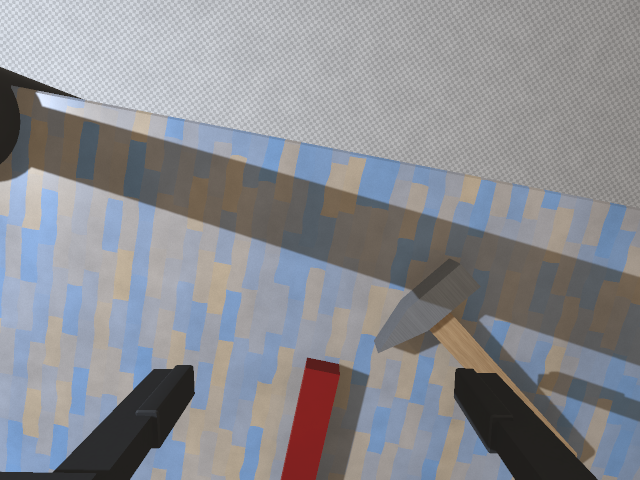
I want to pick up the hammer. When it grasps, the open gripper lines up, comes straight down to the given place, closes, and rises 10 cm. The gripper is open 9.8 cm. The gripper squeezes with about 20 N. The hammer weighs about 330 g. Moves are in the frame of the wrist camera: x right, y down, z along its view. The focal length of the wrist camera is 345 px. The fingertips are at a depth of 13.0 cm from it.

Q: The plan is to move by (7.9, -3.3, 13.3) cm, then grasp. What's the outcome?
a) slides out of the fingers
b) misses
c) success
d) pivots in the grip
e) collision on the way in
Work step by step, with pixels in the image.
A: Open fingertips: (361, 266) and (489, 267)
Their height above the table: 1.3 cm
Way in: clear.
The fingers overlap it by 1.0 cm from their tips.
They meet a corner or a slope.
That's too steep for friction to hold.
Answer: a
